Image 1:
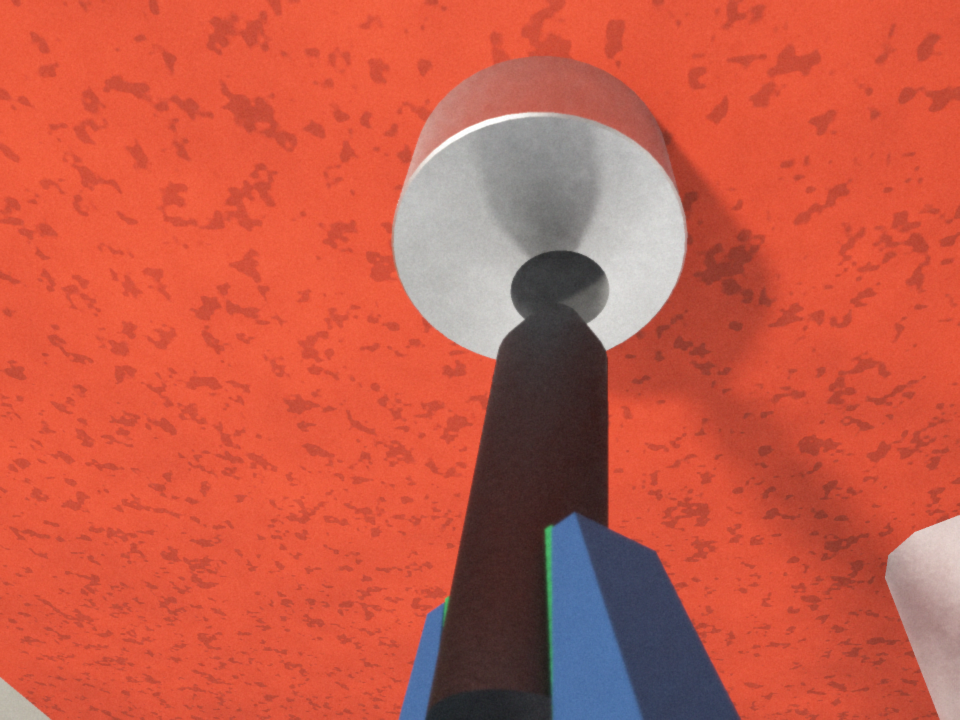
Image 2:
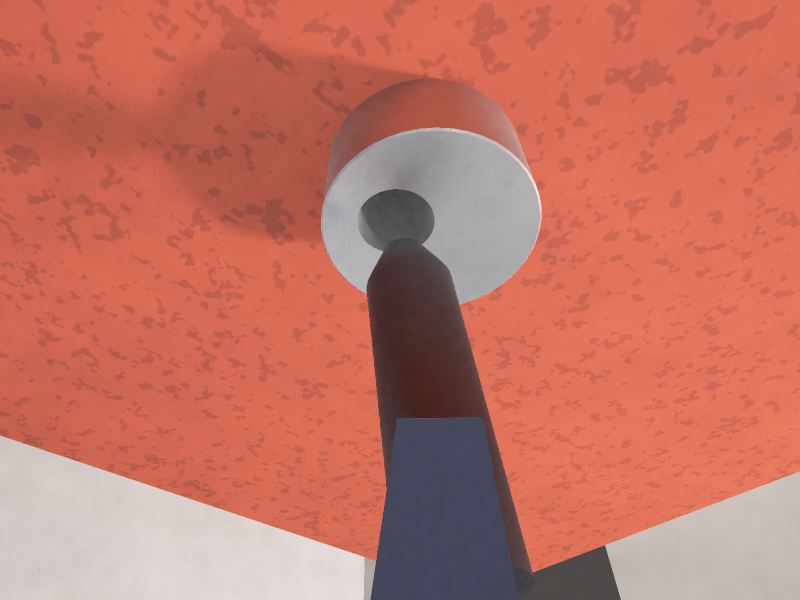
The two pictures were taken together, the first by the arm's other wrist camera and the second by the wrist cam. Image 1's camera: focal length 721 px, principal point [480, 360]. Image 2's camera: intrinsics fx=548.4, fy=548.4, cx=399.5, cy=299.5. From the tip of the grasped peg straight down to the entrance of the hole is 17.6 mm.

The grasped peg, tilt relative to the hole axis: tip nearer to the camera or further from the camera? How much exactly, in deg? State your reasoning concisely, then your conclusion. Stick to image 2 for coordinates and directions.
Tip at [403, 254]
50 mm back along its center line: [425, 369]
If it were straight, that would be at [408, 370]
The difference has a component of 0.7 px further from the camera
At about 2.36 px/mm, that's 0.7 / 2.36 = 0.3 mm
Its rear end leans asin(0.3 / 50) = 0° that way
=> 0°
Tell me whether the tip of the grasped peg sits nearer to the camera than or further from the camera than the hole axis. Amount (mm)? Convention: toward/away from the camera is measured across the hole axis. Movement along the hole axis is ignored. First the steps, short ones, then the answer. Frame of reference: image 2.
Image 2: tip at [403, 254], hole at [395, 222]
Image 1: tip at [555, 325], hole at [559, 292]
Let g be the gap along the axis, d the offset away from image 2's camera, and s the offset to the right in image 2
s ≈ 2.2 mm
In image 2 it looks 10.7 mm out along the axis: 0.58 g + 0.82 d - 0.01 s = 10.7
In image 1 it looks 8.7 mm out along the axis: 0.58 g - 0.59 d - 0.55 s = 8.7
Solving: g = 17.7 mm, d = 0.6 mm
=> 0.6 mm further
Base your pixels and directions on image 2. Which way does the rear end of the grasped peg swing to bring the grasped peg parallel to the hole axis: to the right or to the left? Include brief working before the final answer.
Tip at [403, 254]
50 mm back along its center line: [425, 369]
If it were straight, that would be at [408, 370]
The difference has a component of 16.3 px to the right
At about 3.69 px/mm, that's 16.3 / 3.69 = 4.4 mm
Its rear end leans asin(4.4 / 50) = 5° that way, so its tip points to the left
=> Left
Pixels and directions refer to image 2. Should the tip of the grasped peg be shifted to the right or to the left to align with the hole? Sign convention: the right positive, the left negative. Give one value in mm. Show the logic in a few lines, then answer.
Tip at [403, 254], hole at [395, 222]
Gap along the axis ≈ 17.6 mm
Pushed straight in, it lands at [402, 223]
Its miss has a component of 6.2 px to the right
Scale that way ≈ 2.78 px/mm
Offset = 6.2 / 2.78 = 2.2 mm
=> -2.2
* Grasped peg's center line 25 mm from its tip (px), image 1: [549, 385]
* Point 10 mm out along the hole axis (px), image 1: [560, 313]
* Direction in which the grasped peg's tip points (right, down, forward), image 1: [0.14, -0.61, 0.78]
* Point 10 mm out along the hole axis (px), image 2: [396, 239]
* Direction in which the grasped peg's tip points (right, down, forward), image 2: [-0.11, -0.69, 0.72]
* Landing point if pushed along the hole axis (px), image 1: [555, 286]
